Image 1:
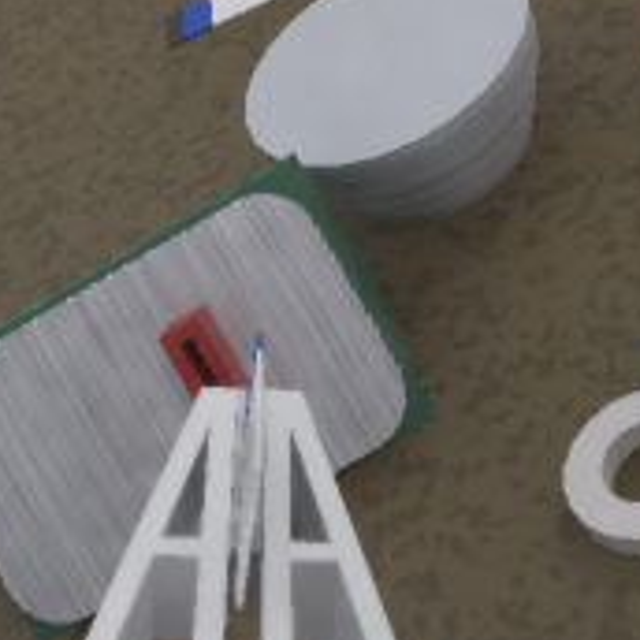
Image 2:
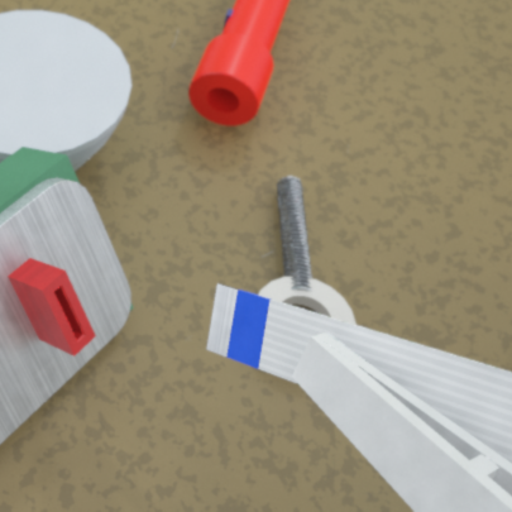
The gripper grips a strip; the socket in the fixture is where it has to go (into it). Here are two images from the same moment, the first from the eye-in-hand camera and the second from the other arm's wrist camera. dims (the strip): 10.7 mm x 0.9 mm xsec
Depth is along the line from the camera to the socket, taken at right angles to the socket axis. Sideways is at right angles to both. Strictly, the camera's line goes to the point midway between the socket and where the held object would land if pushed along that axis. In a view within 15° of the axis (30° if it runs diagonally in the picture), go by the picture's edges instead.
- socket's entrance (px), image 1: [208, 381]
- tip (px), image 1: [253, 380]
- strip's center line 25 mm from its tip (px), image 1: [251, 435]
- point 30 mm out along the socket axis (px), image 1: [184, 437]
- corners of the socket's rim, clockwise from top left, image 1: [180, 345], [191, 339], [237, 418], [226, 424]
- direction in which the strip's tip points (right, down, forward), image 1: [-0.01, 0.01, 1.00]
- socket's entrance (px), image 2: [69, 313]
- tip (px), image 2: [213, 316]
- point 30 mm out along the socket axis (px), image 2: [190, 364]
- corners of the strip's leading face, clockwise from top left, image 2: [217, 283], [220, 283], [210, 349], [206, 349]
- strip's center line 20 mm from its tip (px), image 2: [323, 353]
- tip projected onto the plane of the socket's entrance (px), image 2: [102, 277]
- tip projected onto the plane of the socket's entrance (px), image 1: [267, 336]
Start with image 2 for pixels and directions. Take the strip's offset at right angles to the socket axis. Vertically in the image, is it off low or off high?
High
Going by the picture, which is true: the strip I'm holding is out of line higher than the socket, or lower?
higher
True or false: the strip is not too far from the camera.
False
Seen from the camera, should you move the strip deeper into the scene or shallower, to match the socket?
Shallower
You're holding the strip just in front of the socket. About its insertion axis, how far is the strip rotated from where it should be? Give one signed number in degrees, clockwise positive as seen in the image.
+39°
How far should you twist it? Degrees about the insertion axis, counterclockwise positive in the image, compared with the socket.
+39
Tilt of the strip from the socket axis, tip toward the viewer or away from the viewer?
toward
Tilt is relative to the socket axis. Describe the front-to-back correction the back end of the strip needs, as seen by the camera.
Leaning toward the camera
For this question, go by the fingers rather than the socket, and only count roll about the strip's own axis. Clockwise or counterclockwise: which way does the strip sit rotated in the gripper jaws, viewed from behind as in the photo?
Clockwise
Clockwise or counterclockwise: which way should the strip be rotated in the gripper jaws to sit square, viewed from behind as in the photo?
Counterclockwise
